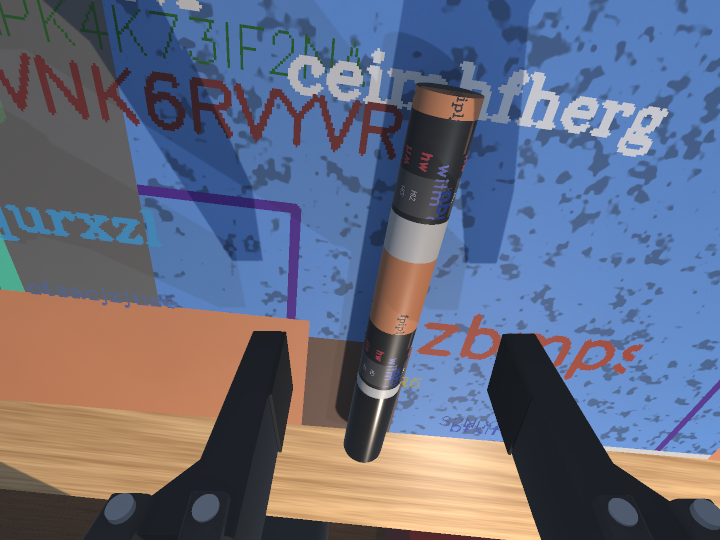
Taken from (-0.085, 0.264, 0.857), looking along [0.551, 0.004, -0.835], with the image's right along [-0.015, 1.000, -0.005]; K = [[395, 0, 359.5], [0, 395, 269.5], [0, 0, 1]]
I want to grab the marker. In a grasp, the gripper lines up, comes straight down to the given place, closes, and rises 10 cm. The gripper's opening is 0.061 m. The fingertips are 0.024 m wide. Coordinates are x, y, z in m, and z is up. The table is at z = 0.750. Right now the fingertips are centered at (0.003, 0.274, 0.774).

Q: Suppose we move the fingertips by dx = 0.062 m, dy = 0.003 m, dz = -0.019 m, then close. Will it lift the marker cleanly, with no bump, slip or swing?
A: Yes.

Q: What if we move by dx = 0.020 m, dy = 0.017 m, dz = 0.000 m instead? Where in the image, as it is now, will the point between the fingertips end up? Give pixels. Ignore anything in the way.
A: (440, 406)

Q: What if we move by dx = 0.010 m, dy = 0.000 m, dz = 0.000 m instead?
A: (391, 385)

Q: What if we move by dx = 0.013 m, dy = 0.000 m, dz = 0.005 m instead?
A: (390, 403)
